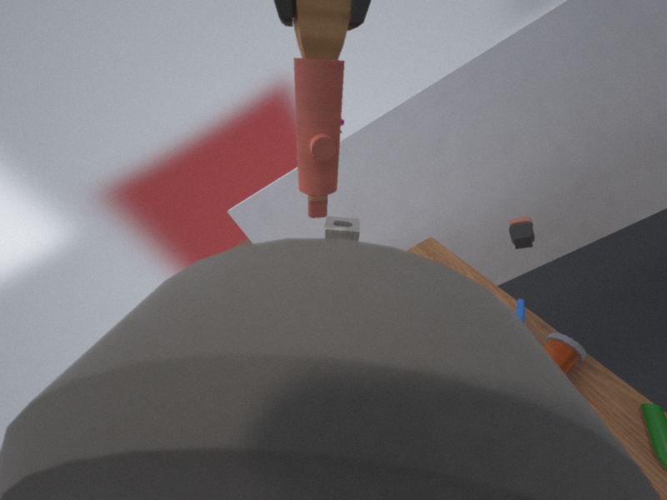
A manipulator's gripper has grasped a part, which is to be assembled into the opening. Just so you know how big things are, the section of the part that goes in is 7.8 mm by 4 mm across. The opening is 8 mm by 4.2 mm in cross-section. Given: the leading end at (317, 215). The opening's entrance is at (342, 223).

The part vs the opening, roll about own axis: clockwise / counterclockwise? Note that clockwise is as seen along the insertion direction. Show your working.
Across its leading end, its midline runs from (308, 216) to (326, 214)
Matched to the opening, that would run from (308, 214) to (326, 216)
So it's rolled about 16° counterclockwise
Final answer: Counterclockwise

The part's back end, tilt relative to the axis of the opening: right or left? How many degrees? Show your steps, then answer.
Leading end at (317, 215)
50 mm back along its center line: (319, 64)
If it were straight, that would be at (320, 64)
The difference has a component of 0.8 px left
At about 3.46 px/mm, that's 0.8 / 3.46 = 0.2 mm
Its back end leans asin(0.2 / 50) = 0° that way
Final answer: 0 degrees

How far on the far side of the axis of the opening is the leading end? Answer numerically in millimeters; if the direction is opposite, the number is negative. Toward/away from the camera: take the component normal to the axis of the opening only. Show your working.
Leading end at (317, 215), opening at (342, 223)
Gap along the axis ≈ 2.5 mm
Pushed straight in, it lands at (317, 220)
Its miss has a component of 1.5 px to the far side
Scale that way ≈ 1.26 px/mm
Offset = 1.5 / 1.26 = 1.2 mm
Final answer: 1.2

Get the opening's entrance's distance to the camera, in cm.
10.6 cm

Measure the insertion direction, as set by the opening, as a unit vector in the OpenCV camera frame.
[-0.05, 0.80, 0.60]
